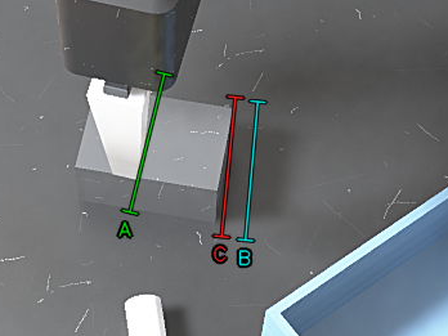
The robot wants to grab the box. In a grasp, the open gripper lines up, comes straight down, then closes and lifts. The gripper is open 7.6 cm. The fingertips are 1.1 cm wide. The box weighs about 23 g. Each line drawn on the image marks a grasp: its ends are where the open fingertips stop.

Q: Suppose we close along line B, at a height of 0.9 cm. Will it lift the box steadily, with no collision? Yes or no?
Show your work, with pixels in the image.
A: Open fingertips: (245, 240) and (257, 101)
Way in: clear.
Between the pads: nothing. They close 0.6 cm to the side of it.
Answer: No
